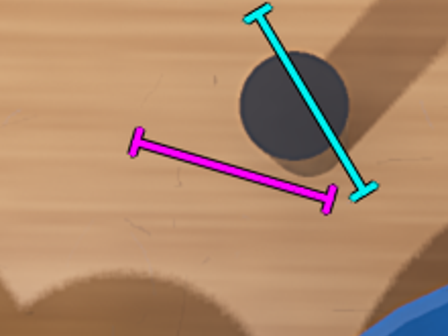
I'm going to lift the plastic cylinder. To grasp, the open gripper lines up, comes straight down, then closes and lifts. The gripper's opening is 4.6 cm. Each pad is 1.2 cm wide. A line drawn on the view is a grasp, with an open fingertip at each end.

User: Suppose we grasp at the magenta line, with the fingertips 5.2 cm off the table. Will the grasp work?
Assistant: No
